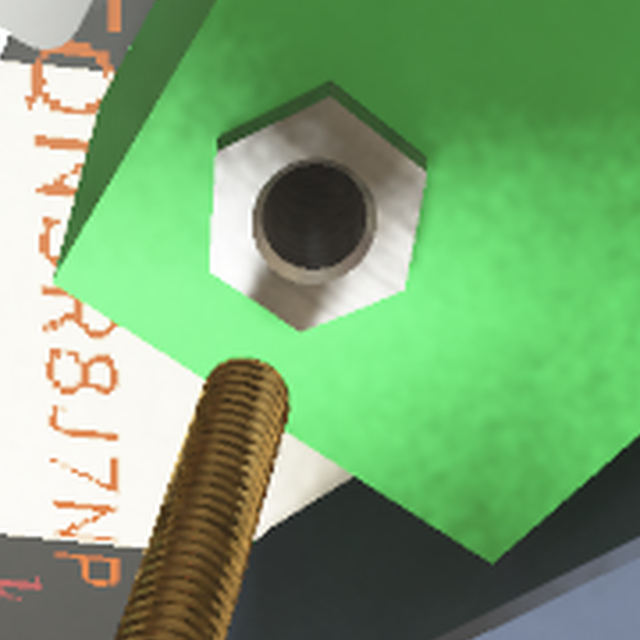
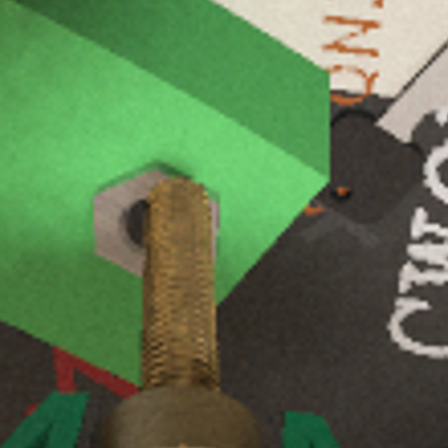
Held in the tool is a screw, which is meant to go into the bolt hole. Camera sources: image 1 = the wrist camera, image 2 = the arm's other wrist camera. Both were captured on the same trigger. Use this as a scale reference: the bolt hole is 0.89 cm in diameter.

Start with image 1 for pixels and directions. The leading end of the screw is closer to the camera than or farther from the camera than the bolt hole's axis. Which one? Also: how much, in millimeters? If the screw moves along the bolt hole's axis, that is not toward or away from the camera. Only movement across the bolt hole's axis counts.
farther, 11 mm

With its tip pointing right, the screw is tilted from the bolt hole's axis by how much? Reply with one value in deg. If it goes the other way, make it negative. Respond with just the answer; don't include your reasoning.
7

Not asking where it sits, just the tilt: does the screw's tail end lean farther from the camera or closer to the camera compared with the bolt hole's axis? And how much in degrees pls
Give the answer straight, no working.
0°

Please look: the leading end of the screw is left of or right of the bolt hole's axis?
left

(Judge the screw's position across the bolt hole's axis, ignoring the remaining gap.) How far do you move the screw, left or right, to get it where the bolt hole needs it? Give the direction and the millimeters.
5 mm right
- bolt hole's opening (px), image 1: (313, 223)
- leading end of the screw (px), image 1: (247, 395)
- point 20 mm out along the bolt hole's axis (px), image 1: (306, 363)
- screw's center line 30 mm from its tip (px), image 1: (172, 634)
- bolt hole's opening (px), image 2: (155, 229)
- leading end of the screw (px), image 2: (178, 202)
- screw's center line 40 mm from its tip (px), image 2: (179, 439)
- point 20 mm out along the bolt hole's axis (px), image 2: (131, 321)
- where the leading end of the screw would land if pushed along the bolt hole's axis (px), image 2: (187, 166)
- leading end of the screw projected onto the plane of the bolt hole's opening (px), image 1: (253, 336)

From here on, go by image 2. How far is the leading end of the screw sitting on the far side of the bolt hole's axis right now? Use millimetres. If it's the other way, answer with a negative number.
-11
